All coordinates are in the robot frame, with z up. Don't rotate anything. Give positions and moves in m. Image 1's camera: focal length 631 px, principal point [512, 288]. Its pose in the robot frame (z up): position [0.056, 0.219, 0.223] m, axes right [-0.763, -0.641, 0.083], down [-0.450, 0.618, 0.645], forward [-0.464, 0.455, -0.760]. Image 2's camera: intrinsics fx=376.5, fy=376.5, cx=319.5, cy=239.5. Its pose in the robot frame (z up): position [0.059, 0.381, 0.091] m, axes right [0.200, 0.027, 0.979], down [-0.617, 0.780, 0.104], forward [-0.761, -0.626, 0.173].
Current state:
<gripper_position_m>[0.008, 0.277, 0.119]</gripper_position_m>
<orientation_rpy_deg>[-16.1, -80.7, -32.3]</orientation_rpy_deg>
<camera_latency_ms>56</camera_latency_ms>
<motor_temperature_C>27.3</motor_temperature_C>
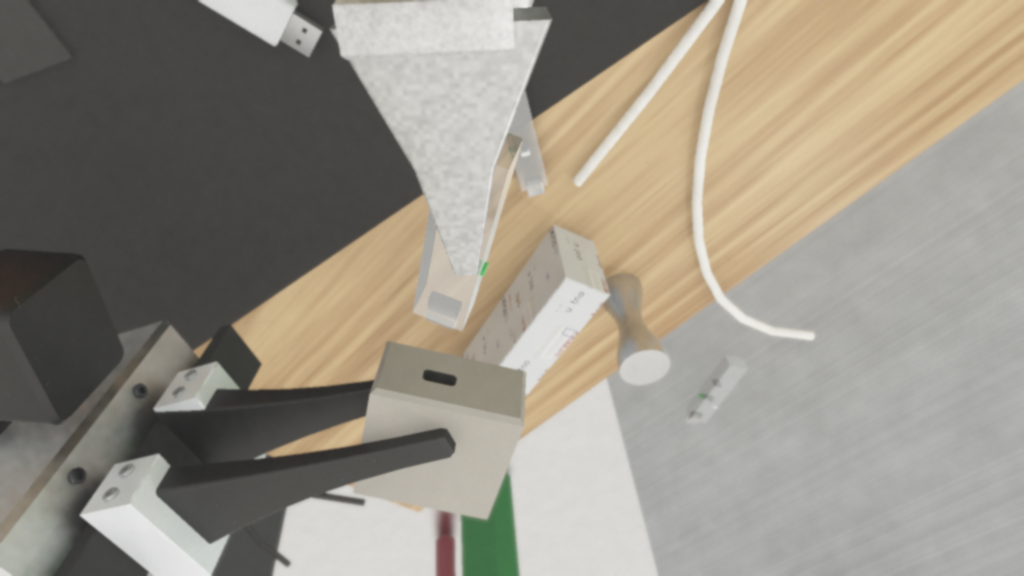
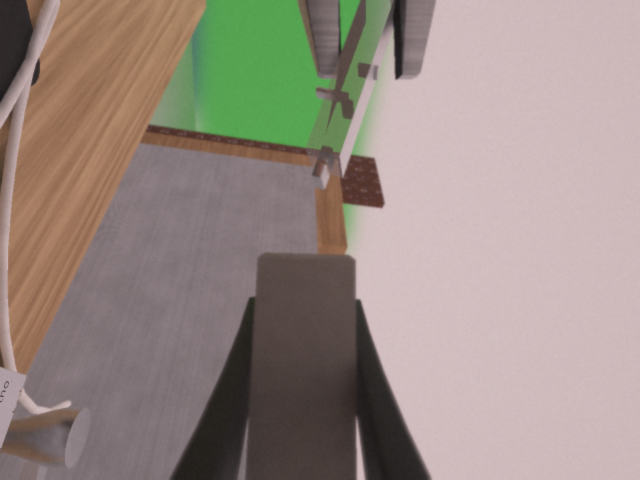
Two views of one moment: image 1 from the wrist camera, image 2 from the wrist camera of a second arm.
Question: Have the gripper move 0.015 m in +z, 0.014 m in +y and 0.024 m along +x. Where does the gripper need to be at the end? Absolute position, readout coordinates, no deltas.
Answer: [0.032, 0.291, 0.134]
